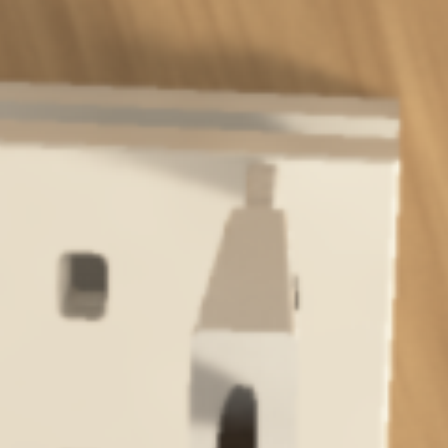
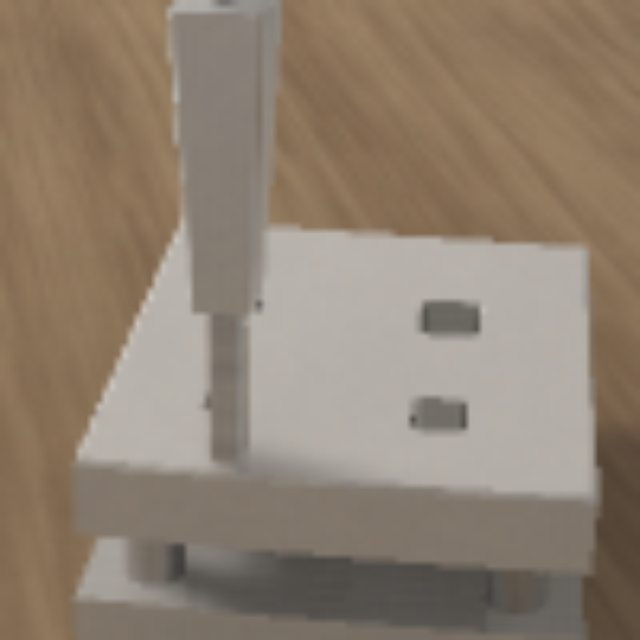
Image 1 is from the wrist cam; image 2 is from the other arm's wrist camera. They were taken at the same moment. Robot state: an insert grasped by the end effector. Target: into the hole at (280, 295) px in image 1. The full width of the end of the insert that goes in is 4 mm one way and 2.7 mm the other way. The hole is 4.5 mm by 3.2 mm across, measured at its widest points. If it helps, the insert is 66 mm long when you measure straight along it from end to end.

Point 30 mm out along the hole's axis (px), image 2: (232, 48)
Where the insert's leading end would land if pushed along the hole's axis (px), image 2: (228, 458)
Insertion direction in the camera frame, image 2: [-0.04, 0.96, 0.27]
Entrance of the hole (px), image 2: (224, 398)
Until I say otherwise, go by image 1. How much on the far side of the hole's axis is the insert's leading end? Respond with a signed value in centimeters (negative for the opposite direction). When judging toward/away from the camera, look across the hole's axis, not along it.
-1.0
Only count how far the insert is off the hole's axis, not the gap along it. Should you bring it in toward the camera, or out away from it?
Out away from it
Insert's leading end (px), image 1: (262, 183)
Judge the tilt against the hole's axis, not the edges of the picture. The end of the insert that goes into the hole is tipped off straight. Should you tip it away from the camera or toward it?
away
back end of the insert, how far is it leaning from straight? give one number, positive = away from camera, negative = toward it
+6°
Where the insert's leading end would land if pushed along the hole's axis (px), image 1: (263, 181)
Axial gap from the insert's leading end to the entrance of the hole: 0.0 cm
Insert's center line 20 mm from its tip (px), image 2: (227, 204)
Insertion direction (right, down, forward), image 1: [0.03, -0.18, 0.98]
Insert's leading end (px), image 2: (228, 454)
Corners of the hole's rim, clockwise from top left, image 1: (262, 270), (299, 272), (297, 320), (261, 319)
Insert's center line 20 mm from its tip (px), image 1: (253, 295)
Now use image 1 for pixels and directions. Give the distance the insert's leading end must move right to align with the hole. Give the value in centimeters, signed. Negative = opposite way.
0.3
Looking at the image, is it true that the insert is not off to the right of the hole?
Yes
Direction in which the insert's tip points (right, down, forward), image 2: [-0.01, 0.99, 0.16]
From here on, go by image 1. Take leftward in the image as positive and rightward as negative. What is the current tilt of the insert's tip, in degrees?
3°
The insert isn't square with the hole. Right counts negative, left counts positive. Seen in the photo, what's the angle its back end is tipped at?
-3°
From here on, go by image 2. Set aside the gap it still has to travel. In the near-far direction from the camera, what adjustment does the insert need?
Move it farther from the camera.
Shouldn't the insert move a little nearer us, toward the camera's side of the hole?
No
